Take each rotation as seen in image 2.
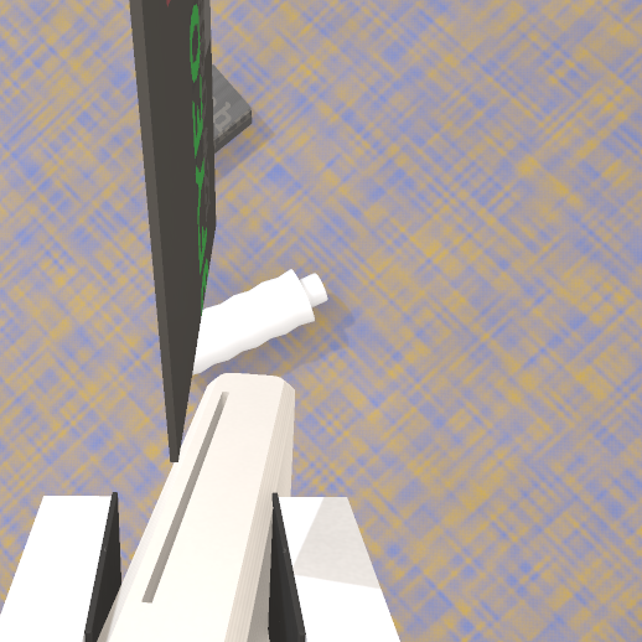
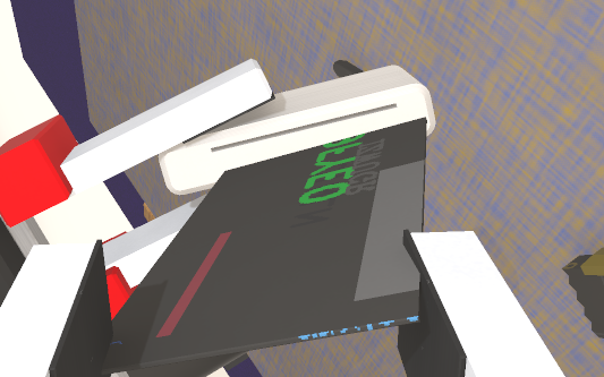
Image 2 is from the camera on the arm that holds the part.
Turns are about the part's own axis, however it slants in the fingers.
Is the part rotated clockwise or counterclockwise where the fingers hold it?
Counterclockwise
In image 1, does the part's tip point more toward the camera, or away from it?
Away
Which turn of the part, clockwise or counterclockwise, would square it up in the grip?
Clockwise
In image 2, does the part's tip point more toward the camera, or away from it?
Away
